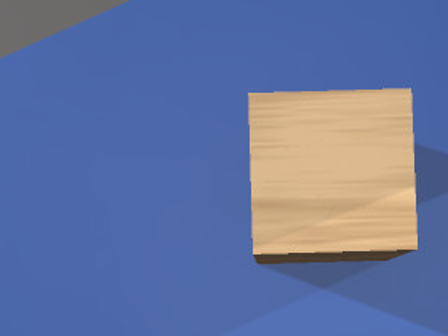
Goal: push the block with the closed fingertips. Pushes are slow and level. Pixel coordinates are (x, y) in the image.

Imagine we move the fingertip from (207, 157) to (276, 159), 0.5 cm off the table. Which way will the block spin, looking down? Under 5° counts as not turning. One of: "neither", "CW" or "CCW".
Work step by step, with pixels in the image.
In the image, it goes mostly right.
The center of mass is at (325, 186). Projected to the push's height, it's at (320, 196).
The push's line passes above the center of mass.
Pushing right, above the center of mass, turns it clockwise.
Answer: CW
